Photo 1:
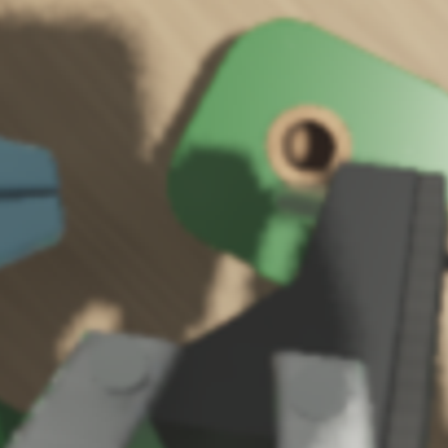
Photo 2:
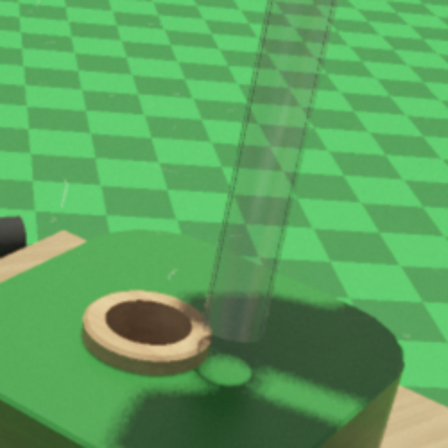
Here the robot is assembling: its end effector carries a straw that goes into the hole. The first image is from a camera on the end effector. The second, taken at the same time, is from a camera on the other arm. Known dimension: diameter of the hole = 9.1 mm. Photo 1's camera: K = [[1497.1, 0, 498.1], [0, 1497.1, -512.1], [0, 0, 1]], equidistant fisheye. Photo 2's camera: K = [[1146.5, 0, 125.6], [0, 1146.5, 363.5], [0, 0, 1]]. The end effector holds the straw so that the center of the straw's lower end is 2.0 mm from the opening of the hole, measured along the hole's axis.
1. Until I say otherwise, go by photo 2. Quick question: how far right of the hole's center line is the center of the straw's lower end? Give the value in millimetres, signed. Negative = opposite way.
8
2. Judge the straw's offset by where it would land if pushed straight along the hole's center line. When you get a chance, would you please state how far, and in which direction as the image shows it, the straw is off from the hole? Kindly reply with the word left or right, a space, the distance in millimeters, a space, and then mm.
right 8 mm
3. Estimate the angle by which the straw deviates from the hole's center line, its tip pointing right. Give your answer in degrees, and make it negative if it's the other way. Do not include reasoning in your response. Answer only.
-1
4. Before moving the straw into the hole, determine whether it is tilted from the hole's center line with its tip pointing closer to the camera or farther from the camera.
closer
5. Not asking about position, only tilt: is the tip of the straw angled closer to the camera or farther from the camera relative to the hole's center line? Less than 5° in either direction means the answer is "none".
closer
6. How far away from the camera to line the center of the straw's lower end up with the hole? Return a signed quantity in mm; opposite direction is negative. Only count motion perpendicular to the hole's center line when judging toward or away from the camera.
2
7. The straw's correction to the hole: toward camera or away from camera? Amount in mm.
Away from camera, 2 mm.
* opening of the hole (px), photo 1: x=308, y=146
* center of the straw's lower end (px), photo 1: x=295, y=199
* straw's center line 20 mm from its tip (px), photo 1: x=317, y=205
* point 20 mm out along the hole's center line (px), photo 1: x=299, y=145
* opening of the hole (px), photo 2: x=148, y=322
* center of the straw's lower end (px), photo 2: x=232, y=330
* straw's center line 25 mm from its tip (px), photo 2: x=285, y=77
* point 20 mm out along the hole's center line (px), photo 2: x=176, y=139
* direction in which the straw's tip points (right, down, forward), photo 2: [-0.17, 0.93, 0.34]
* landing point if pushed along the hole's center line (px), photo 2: x=228, y=347
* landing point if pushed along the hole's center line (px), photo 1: x=296, y=198
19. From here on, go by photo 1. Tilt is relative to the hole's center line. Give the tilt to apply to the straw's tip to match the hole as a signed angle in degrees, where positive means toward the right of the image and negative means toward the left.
+13°
